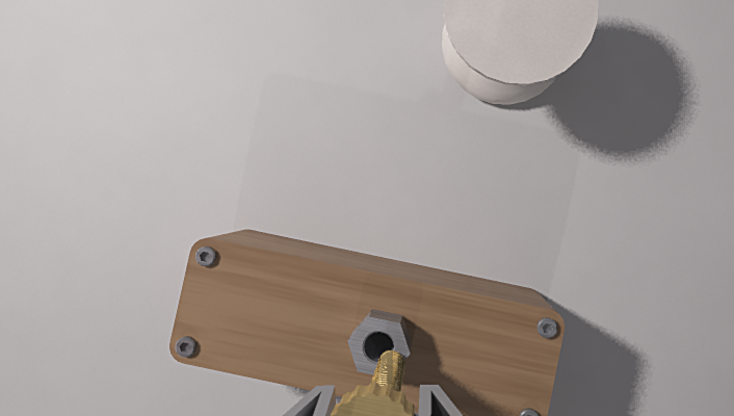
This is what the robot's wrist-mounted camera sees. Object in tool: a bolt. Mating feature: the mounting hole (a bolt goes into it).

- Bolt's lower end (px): (391, 363)

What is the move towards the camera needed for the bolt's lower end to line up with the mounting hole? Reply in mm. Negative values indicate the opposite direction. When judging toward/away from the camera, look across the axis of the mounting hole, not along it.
3.3

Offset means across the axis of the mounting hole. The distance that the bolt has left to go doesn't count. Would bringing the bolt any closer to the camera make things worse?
No

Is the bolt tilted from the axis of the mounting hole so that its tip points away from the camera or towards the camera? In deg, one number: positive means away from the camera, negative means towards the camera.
0
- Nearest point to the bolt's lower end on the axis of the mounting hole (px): (378, 347)
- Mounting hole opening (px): (378, 347)
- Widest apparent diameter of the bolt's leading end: 27 px
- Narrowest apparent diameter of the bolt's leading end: 26 px
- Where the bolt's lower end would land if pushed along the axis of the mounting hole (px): (391, 363)
